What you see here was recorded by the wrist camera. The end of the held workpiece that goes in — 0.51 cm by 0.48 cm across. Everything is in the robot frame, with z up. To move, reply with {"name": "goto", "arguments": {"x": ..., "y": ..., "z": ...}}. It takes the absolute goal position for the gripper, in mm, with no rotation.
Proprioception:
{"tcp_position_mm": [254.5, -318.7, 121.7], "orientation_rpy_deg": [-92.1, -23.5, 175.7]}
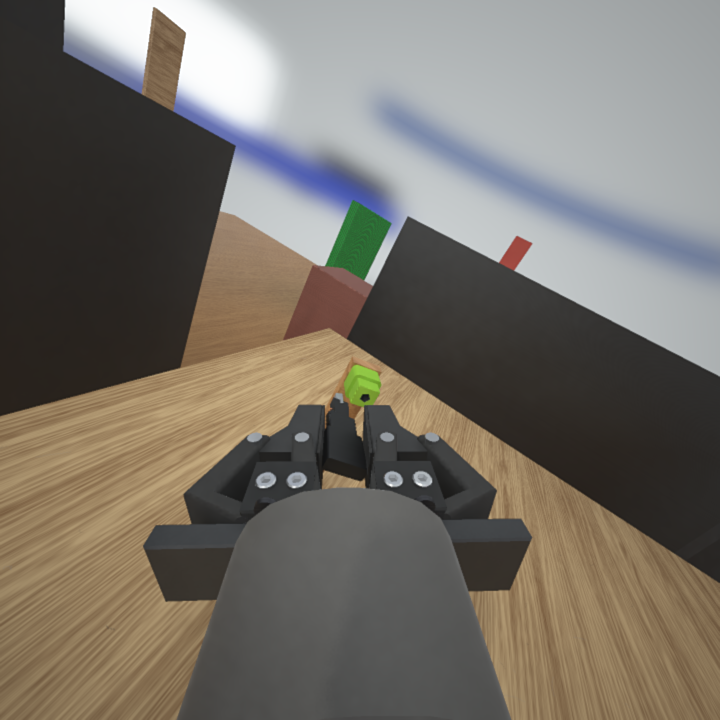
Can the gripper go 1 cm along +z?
{"name": "goto", "arguments": {"x": 254.5, "y": -318.7, "z": 131.7}}
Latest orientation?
[-92.1, -23.5, 175.7]
